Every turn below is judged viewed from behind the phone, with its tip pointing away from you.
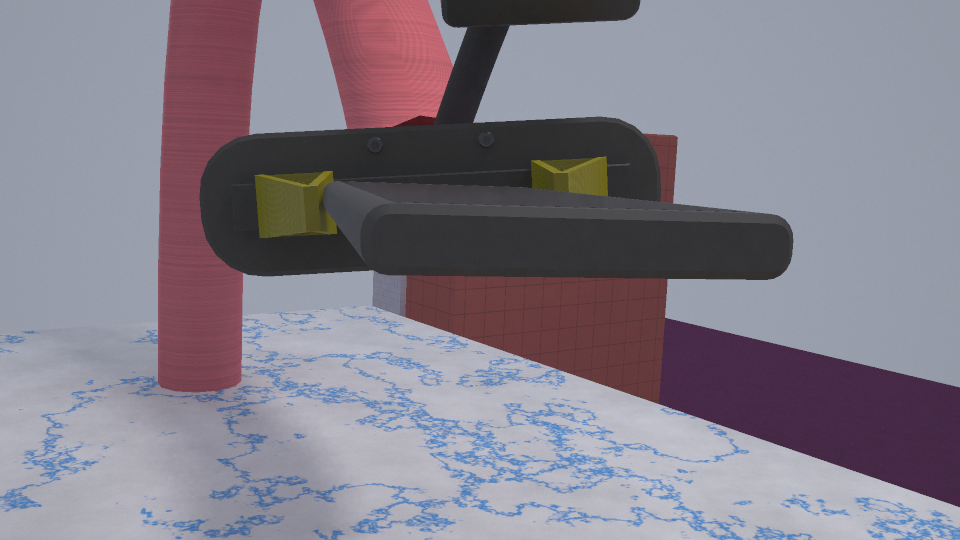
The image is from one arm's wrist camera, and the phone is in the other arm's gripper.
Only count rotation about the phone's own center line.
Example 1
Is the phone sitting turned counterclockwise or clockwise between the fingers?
counterclockwise
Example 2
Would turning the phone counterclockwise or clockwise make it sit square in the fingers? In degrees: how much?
clockwise, 5°
